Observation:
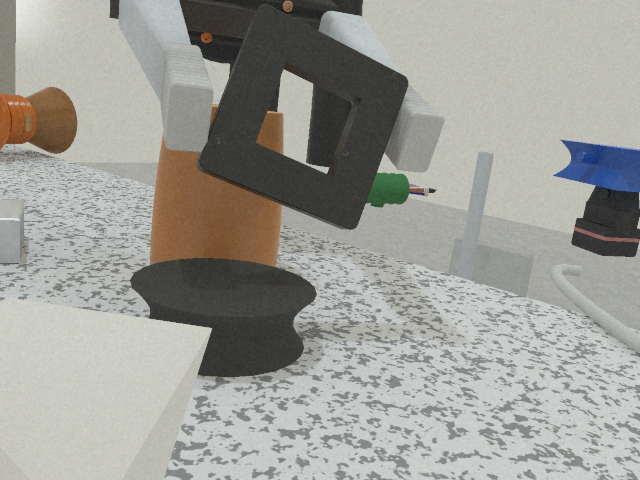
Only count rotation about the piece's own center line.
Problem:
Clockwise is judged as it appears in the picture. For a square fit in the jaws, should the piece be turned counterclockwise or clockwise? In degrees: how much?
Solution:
18.1 degrees counterclockwise
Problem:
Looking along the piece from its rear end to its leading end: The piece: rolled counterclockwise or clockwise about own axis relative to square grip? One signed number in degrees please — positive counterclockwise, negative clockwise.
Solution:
18.1
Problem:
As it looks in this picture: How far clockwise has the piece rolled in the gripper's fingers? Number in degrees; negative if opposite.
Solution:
18.1
